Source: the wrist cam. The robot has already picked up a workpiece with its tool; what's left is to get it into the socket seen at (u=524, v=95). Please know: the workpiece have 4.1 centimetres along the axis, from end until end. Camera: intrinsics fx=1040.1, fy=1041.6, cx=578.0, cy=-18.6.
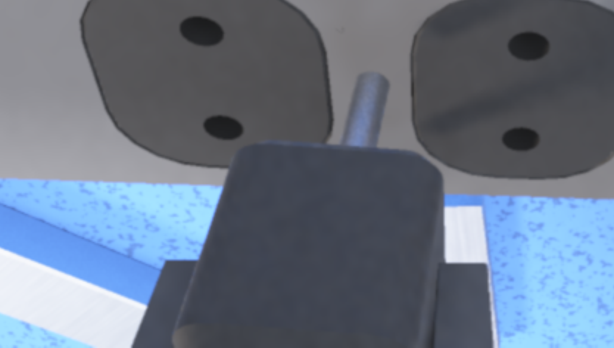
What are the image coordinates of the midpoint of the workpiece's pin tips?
[377, 127]

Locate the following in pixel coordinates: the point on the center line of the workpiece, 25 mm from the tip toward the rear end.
[339, 302]

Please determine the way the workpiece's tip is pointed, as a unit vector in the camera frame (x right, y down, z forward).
[0.04, -0.69, 0.72]

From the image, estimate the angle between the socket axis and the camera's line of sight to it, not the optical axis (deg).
49.5°

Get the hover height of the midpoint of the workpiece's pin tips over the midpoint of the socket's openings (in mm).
4.5 mm

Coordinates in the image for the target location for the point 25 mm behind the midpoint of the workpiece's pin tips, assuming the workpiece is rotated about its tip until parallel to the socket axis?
[351, 301]

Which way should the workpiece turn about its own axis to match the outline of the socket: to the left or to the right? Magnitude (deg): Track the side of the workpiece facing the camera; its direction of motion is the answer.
Right, 0.8°

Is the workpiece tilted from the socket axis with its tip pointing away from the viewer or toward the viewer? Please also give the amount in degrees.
Toward, 1.0°

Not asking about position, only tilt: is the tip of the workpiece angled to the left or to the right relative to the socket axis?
Right

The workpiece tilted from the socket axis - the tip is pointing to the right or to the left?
Right

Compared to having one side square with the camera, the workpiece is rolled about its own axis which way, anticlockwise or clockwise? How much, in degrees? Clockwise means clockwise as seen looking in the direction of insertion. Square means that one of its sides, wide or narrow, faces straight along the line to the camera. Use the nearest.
Anticlockwise, 10.8°

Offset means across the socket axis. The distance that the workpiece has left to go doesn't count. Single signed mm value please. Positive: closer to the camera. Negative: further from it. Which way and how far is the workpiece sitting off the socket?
-3.4

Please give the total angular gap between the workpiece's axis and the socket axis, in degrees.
3.3°

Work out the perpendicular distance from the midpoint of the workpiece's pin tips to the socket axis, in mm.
19.2 mm
